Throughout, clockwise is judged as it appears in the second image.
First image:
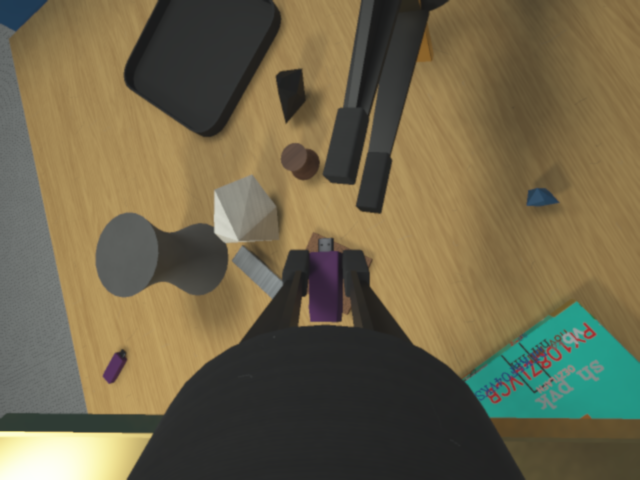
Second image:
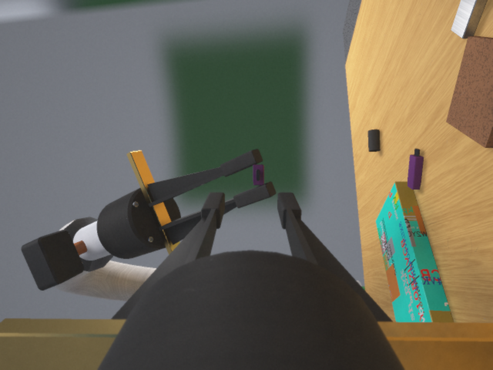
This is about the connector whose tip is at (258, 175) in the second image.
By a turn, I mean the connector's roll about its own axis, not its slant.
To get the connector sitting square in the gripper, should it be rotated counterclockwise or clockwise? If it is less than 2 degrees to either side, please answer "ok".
Counterclockwise
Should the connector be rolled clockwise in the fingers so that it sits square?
No
